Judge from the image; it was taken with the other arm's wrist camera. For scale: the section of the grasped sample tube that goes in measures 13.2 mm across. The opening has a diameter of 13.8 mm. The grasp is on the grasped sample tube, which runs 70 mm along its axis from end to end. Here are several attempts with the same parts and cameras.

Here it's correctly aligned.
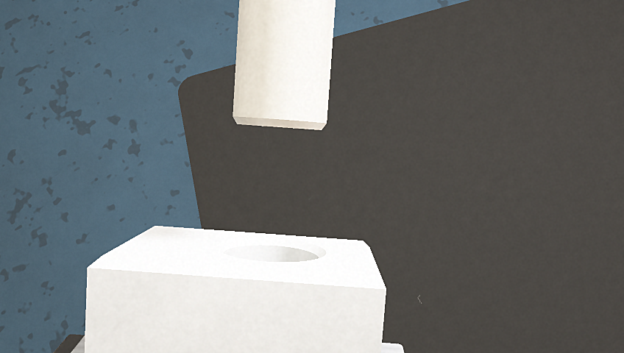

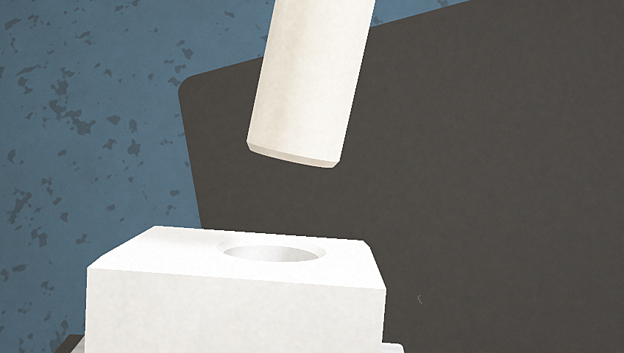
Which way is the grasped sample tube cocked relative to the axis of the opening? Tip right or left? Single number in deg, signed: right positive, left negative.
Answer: -8
